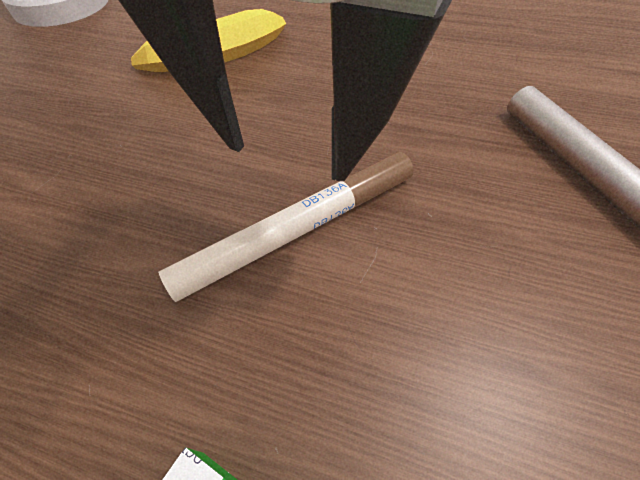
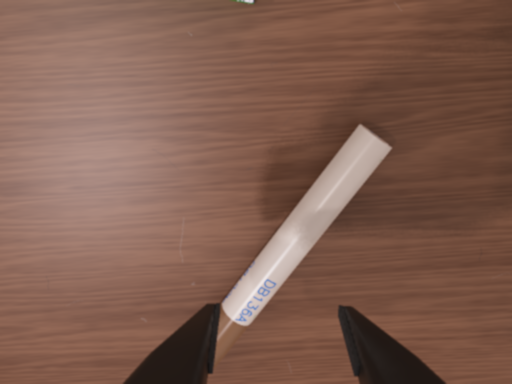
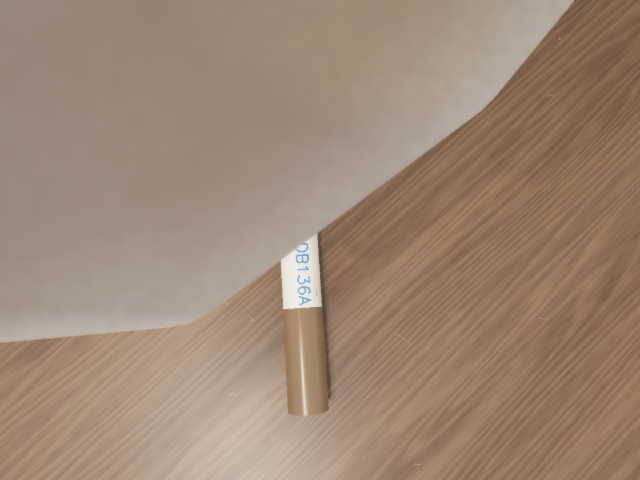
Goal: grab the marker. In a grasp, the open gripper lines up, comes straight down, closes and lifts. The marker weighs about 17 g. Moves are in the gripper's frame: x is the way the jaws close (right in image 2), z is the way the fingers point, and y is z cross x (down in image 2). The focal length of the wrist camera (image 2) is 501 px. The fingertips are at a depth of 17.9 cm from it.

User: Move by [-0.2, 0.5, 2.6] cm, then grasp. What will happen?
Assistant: The fingers miss it, and close on air.

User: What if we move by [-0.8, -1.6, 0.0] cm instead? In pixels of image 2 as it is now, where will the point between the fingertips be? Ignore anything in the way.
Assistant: [258, 268]

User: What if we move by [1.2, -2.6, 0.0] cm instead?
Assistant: [317, 242]

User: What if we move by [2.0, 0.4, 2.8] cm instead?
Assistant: [323, 281]

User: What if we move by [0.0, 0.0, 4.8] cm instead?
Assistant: [274, 249]

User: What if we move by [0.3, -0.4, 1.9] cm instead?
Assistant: [284, 272]

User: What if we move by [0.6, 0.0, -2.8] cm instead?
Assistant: [301, 359]

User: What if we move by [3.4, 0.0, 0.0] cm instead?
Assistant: [375, 310]
